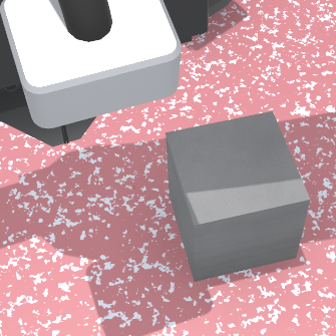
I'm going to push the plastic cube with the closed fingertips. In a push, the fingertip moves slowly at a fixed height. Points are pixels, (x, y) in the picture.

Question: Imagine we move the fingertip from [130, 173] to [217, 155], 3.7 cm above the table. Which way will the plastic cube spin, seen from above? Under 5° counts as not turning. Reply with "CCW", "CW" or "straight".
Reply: CW
